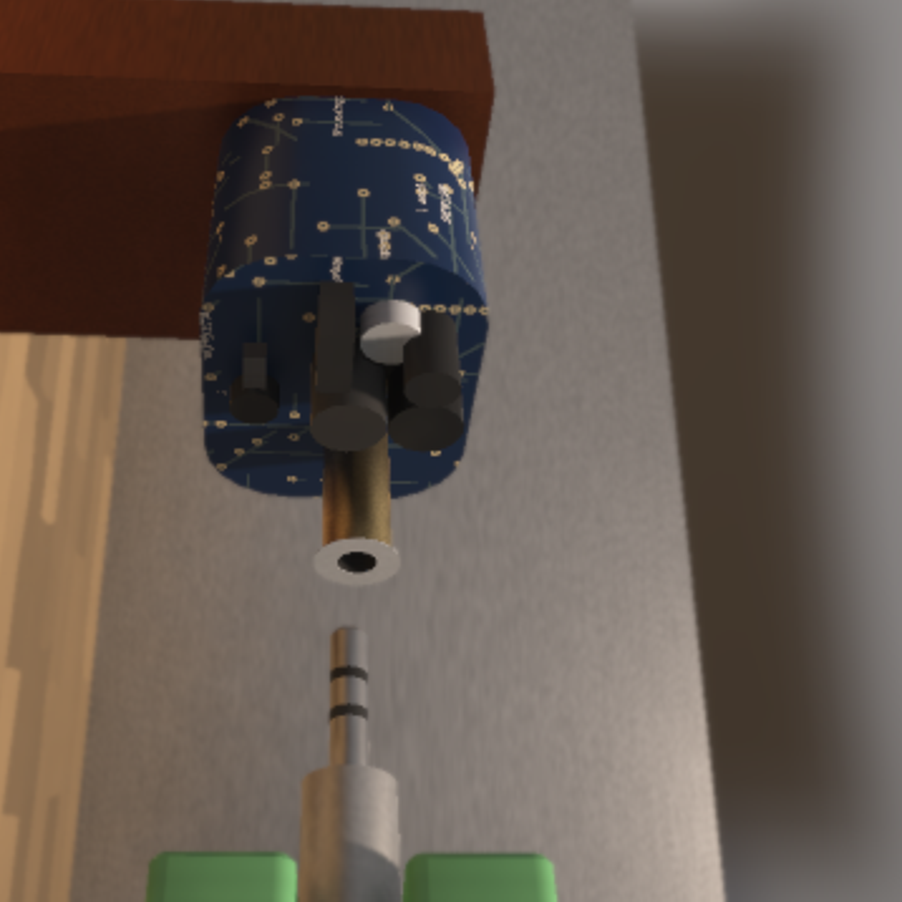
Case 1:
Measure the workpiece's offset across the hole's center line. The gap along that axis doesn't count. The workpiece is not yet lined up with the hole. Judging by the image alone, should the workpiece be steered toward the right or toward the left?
Toward the right
